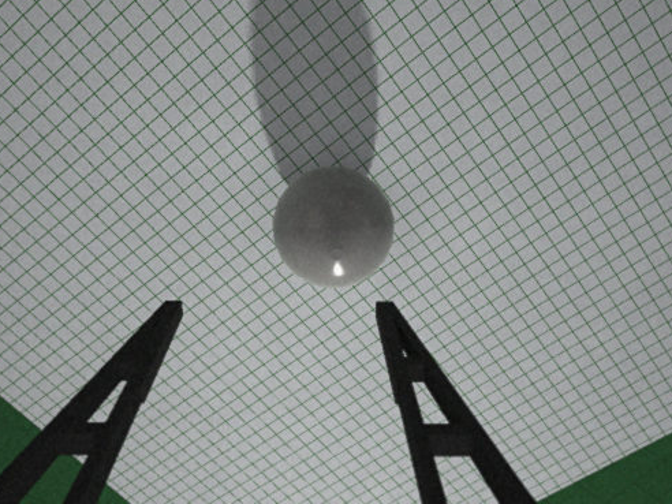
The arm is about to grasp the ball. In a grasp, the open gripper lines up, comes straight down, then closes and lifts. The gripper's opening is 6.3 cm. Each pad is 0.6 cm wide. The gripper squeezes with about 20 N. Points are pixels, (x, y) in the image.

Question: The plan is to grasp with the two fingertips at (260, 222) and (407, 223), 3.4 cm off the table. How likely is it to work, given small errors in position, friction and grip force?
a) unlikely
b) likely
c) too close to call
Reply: c
